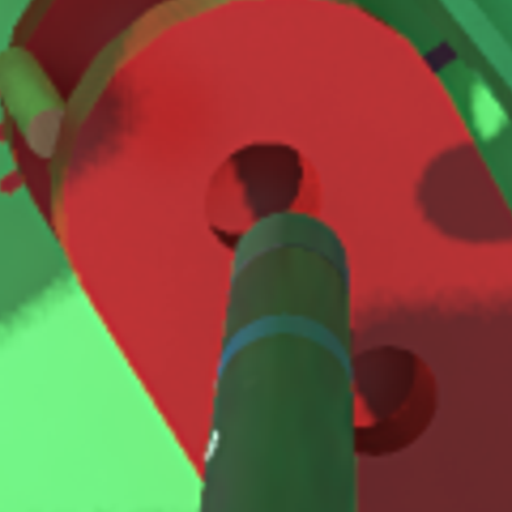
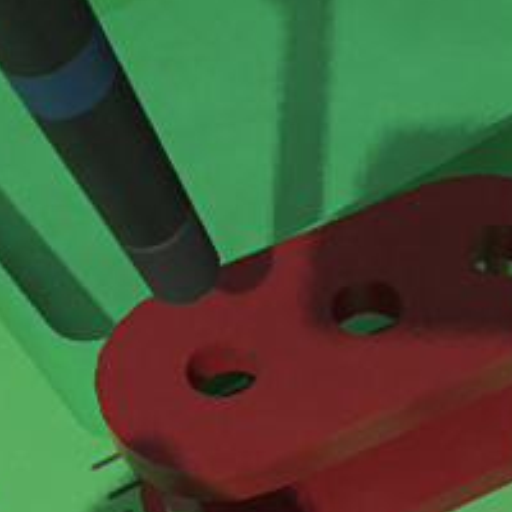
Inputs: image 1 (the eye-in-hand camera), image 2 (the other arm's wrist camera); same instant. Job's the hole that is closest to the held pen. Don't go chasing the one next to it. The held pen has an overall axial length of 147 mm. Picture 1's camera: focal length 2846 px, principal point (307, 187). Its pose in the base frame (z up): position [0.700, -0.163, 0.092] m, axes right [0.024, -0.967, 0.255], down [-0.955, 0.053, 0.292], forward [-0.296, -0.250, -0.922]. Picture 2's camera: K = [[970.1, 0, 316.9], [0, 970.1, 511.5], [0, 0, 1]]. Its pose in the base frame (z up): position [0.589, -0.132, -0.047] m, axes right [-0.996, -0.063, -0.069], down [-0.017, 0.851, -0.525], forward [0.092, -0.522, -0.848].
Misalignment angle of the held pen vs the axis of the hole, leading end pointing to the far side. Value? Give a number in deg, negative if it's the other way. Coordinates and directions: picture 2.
13
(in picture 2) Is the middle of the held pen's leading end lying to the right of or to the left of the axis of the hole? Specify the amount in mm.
2.1 mm left
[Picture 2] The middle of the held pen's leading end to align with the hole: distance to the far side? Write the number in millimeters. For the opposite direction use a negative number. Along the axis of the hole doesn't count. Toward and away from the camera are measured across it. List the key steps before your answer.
Picture 2: leading end at (185, 274), hole at (223, 367)
Picture 1: leading end at (291, 265), hole at (264, 200)
Let g be the gap along the axis, d the offset away from picture 2's camera, and s the offset to the right in picture 2
s ≈ -2.1 mm
In picture 2 it looks 12.9 mm out along the axis: 0.66 g + 0.75 d + 0.01 s = 12.9
In picture 1 it looks -1.8 mm across the axis (right is positive): 0.93 d - 0.36 s = -1.8
Solving: g = 22.7 mm, d = -2.7 mm
=> 2.7
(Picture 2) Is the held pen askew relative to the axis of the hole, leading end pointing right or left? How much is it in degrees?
10° right
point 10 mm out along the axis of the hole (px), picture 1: (289, 232)
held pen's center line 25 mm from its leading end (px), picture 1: (287, 338)
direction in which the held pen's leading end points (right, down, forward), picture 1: [0.01, -0.20, 0.98]
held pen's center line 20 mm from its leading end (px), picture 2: (131, 182)
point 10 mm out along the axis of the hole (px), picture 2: (212, 322)
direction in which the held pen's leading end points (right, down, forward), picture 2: [0.18, 0.28, 0.94]
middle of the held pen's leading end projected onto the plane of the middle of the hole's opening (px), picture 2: (213, 383)
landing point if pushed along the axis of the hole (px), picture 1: (231, 190)
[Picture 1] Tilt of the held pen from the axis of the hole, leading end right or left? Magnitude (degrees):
15° right
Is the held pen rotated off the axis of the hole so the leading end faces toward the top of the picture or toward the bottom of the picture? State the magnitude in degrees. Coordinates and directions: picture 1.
6° down
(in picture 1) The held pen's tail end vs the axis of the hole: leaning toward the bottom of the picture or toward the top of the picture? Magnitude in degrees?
6° up
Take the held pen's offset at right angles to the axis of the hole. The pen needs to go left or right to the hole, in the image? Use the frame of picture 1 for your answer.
Right
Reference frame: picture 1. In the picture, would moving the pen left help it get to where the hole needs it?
No
